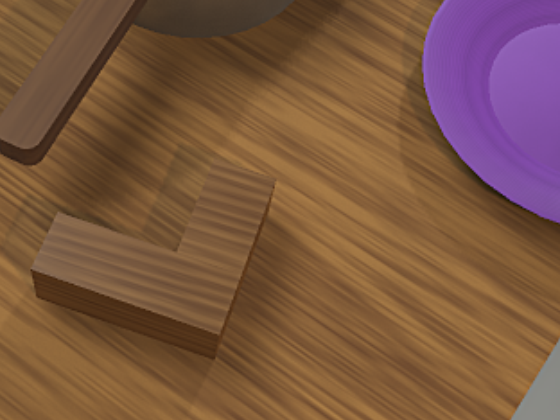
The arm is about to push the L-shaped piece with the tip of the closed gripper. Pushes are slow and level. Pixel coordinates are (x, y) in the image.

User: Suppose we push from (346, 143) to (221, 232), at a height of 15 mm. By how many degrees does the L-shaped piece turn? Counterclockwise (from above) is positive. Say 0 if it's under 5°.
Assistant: 0
